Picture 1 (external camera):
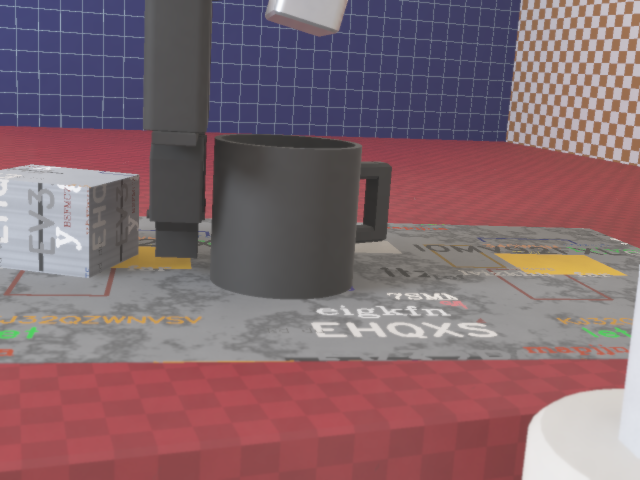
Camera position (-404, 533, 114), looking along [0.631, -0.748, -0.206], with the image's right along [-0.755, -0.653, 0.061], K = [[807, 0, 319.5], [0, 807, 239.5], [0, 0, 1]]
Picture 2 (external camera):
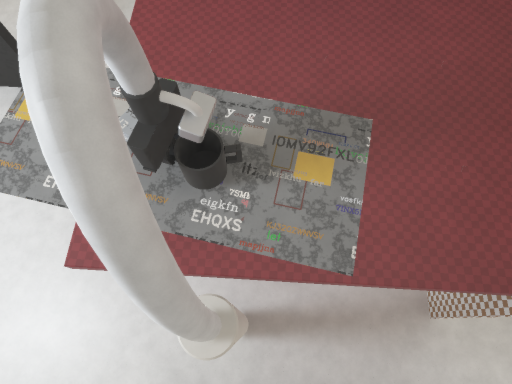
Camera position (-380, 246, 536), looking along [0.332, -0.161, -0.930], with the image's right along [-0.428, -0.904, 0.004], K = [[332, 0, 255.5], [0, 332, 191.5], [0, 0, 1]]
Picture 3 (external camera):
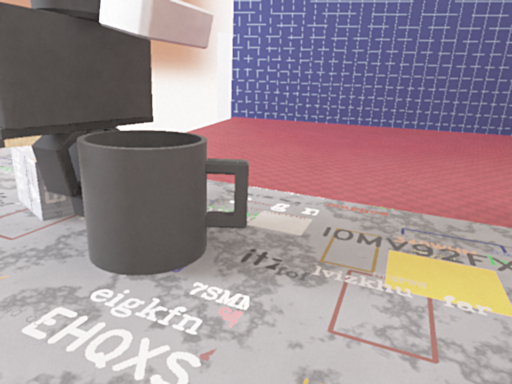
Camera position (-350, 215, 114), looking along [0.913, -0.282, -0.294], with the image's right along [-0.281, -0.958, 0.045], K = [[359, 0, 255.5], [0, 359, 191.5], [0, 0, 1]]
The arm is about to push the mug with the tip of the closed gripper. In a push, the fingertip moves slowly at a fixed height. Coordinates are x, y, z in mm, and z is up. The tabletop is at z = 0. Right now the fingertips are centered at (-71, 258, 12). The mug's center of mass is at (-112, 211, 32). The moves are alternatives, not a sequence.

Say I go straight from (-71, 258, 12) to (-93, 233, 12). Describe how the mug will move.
It slides along with almost no turn.

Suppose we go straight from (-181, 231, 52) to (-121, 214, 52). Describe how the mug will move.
It slides along with almost no turn.

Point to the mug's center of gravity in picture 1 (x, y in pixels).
(293, 222)

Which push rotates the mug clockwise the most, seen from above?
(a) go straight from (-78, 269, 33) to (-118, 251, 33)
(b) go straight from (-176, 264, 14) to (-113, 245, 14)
(b)
